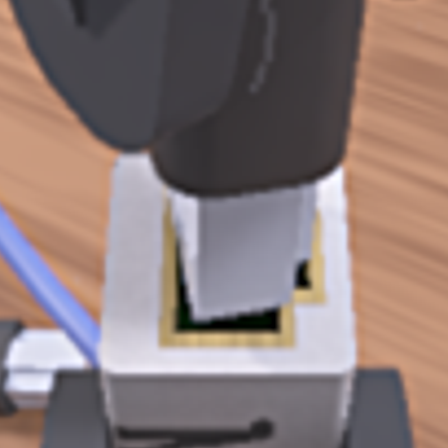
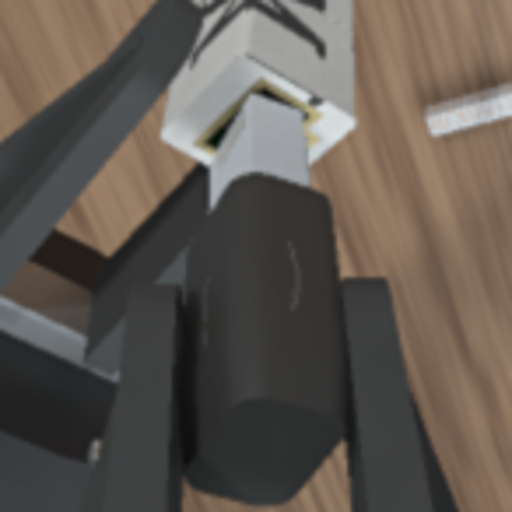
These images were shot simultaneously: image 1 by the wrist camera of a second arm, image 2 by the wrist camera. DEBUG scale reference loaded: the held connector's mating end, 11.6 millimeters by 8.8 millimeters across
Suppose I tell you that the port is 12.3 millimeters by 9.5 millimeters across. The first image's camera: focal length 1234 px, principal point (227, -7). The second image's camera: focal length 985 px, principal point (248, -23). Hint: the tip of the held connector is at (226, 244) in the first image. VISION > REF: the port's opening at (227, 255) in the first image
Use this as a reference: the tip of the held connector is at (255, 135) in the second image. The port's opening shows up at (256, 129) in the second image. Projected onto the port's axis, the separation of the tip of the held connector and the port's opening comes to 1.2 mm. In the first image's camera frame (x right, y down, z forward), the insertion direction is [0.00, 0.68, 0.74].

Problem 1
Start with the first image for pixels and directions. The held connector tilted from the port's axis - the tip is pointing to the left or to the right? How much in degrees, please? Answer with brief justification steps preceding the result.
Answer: Tip at (226, 244)
10 mm back along its center line: (229, 150)
If it were straight, that would be at (226, 162)
The difference has a component of 3.6 px to the right
At about 15.44 px/mm, that's 3.6 / 15.44 = 0.2 mm
Its rear end leans asin(0.2 / 10) = 1° that way, so its tip points to the left
So: 1 deg left

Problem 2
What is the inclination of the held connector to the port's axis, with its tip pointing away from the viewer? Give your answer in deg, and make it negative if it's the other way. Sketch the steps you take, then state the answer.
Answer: Tip at (226, 244)
10 mm back along its center line: (229, 150)
If it were straight, that would be at (226, 162)
The difference has a component of 13.1 px away from the viewer
At about 12.73 px/mm, that's 13.1 / 12.73 = 1.0 mm
Its rear end leans asin(1.0 / 10) = 6° that way, so its tip points toward the viewer
So: -6

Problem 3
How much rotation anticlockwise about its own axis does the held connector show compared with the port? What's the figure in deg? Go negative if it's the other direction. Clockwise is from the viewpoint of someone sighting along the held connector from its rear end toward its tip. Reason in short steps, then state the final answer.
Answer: Across its tip, its midline runs from (164, 254) to (286, 234)
Matched to the port, that would run from (163, 243) to (288, 245)
So it's rolled about 12° anticlockwise
So: 12
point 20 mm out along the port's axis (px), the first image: (227, 78)
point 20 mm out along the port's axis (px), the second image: (244, 266)
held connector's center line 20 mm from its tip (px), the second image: (259, 267)
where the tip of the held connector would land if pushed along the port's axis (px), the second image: (256, 128)
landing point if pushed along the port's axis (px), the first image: (226, 253)

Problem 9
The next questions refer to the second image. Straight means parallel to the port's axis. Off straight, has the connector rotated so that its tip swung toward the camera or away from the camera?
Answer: Away from the camera

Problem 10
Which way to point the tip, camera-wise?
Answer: Toward the camera.
